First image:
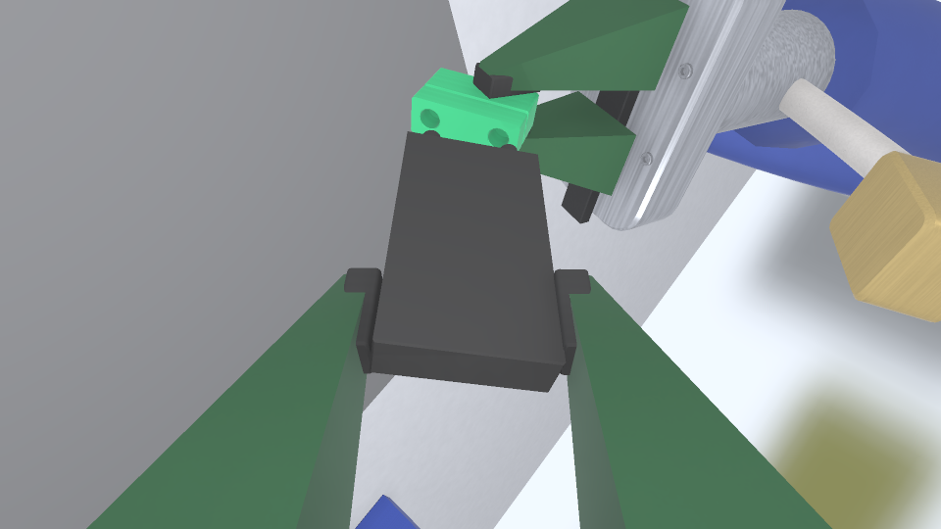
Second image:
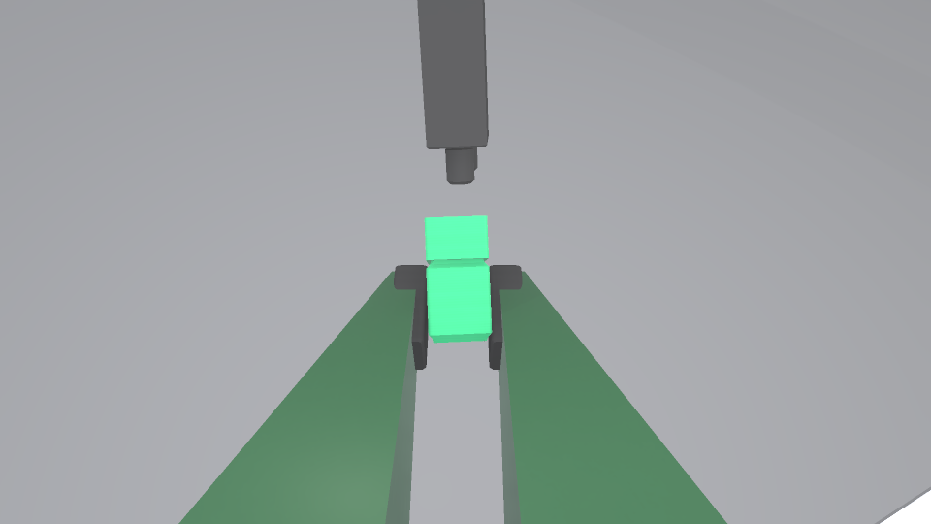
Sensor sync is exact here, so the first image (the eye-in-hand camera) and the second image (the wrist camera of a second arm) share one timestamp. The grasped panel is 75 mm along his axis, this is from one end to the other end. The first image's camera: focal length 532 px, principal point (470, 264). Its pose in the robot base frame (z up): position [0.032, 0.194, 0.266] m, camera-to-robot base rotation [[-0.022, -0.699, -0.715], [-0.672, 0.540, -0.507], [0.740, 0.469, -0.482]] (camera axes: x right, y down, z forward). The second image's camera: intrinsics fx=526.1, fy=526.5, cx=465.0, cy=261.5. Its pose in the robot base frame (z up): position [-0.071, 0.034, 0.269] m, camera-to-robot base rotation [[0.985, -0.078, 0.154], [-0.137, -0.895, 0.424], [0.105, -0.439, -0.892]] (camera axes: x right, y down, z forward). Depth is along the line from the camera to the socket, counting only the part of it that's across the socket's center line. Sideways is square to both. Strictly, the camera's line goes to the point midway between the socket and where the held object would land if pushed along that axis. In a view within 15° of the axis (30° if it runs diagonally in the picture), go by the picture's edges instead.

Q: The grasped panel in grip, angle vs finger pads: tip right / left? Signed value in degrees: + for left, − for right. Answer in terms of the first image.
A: 0
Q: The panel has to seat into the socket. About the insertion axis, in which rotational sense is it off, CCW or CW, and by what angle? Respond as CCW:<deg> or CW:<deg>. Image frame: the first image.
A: CW:6
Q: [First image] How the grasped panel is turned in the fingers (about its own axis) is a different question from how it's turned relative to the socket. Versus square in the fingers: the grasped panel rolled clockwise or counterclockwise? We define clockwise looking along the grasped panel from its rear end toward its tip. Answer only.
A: Clockwise
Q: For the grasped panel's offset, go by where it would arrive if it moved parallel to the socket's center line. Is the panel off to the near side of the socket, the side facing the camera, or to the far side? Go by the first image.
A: near
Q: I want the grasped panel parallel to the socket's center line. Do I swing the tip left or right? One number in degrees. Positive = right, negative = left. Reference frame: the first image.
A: 18
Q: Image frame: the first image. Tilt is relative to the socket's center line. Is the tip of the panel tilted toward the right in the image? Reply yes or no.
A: no
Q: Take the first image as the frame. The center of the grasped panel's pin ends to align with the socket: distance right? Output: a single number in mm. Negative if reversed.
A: -4.2
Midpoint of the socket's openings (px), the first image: (463, 128)
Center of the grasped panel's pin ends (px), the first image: (470, 144)
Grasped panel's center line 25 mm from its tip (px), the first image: (469, 199)
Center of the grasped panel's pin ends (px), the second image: (463, 176)
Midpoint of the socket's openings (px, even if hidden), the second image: (454, 227)
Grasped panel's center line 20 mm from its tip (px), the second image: (459, 78)
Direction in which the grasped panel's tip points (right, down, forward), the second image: [0.04, 0.96, 0.28]
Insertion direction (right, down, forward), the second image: [0.04, 1.00, -0.05]
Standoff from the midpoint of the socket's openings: 10.3 mm
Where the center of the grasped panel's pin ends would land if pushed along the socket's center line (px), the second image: (465, 223)
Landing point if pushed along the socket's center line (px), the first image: (481, 127)
